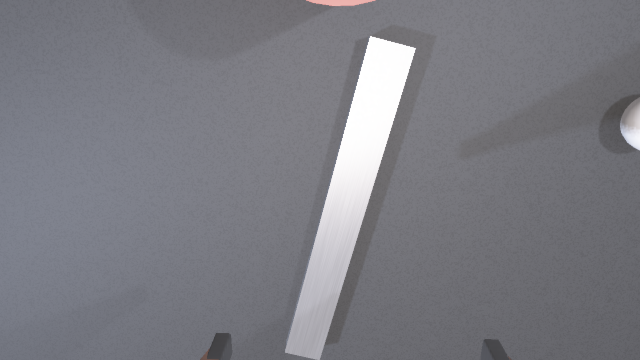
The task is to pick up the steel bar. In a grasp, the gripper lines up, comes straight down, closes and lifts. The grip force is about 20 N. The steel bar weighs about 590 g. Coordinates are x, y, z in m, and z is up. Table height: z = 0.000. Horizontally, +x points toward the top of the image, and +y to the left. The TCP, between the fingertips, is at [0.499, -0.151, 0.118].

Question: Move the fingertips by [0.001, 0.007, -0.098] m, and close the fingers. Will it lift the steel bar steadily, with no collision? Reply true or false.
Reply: false

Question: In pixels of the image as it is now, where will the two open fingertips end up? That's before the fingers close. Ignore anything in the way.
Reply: [258, 230] and [415, 233]
